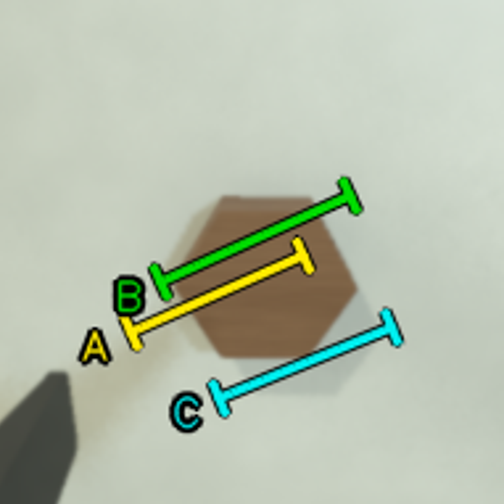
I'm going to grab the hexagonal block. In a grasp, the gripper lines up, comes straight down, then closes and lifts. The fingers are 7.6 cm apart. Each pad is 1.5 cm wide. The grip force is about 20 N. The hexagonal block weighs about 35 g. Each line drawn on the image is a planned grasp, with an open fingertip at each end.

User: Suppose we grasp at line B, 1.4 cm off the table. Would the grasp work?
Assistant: Yes.
